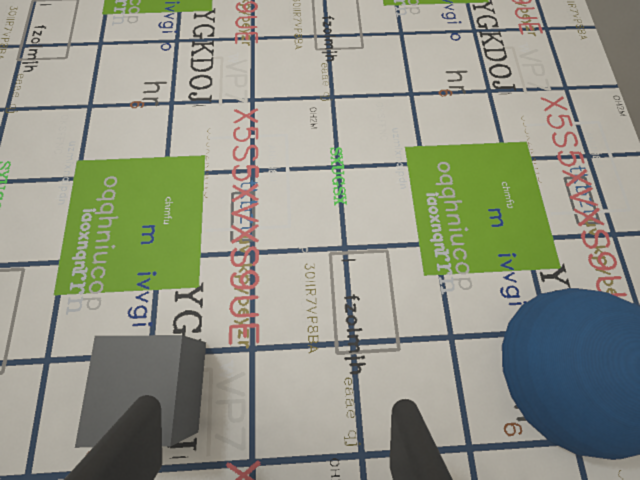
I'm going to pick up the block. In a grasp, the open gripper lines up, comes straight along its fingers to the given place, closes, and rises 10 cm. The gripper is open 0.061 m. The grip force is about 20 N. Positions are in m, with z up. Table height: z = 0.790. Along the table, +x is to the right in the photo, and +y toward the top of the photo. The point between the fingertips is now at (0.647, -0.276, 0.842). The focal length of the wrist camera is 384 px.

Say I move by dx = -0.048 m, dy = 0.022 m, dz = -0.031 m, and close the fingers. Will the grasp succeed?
Yes.

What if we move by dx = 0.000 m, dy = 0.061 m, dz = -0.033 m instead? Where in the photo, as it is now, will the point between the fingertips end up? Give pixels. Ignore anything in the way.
(290, 255)

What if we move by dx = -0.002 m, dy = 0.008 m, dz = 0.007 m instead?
(267, 406)

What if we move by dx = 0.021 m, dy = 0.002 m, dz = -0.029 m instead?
(344, 414)

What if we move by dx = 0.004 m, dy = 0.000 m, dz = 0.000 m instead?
(290, 435)
